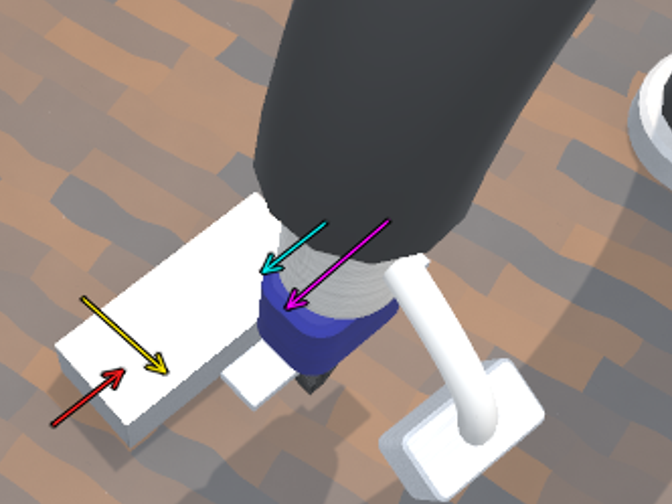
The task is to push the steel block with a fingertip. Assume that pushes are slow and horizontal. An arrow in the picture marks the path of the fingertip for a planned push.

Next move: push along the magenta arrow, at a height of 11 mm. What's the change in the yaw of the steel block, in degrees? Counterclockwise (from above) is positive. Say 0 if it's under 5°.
-9
